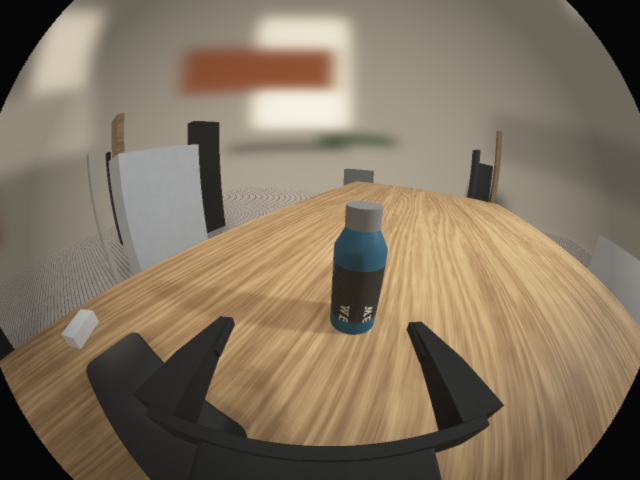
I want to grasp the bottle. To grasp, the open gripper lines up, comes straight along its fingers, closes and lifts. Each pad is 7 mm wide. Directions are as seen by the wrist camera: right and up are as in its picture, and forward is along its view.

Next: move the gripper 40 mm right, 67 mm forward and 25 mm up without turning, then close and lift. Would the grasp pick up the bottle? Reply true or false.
true

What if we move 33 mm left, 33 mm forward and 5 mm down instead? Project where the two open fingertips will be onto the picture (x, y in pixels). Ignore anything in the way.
(213, 308) and (347, 318)

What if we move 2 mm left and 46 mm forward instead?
(253, 300) and (383, 304)
